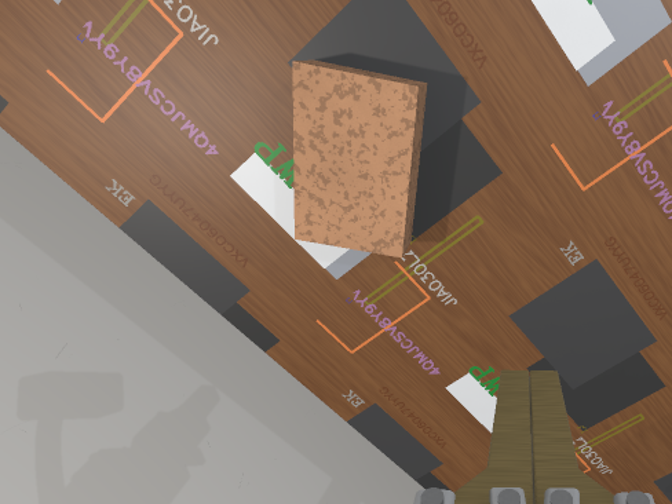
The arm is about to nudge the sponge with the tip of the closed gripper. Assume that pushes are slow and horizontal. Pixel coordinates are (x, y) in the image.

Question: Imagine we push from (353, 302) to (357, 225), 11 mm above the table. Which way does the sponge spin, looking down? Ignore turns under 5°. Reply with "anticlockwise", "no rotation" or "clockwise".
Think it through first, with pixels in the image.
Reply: In the image, it goes mostly up.
The center of mass is at (359, 162).
The push's line passes through the center of mass.
Pushing up, through the center of mass, slides it with almost no turn.
Answer: no rotation
